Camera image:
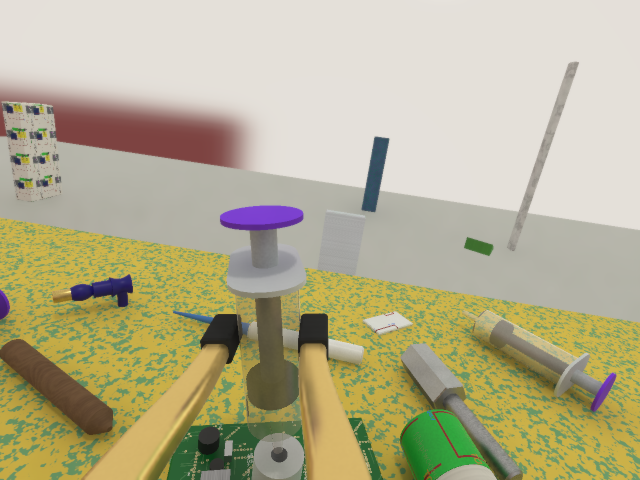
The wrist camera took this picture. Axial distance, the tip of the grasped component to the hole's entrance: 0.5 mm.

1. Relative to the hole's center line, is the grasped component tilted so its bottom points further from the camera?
No

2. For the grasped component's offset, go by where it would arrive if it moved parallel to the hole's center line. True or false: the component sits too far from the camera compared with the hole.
True

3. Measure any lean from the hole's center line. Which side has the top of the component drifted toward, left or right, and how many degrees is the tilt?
Left, 8.6°

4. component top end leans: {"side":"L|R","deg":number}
{"side":"L","deg":8.6}

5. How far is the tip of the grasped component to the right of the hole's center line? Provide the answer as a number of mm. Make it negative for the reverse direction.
-0.6

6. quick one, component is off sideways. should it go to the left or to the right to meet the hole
to the right

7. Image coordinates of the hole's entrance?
(279, 454)

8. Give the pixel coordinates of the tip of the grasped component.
(278, 449)

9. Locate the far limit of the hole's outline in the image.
(280, 447)

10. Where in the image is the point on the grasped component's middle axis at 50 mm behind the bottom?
(269, 326)

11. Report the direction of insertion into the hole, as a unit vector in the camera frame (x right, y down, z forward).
[-0.13, 0.93, 0.33]

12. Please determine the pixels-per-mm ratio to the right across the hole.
2.8

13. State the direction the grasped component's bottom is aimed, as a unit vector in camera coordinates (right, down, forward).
[0.02, 0.95, 0.30]
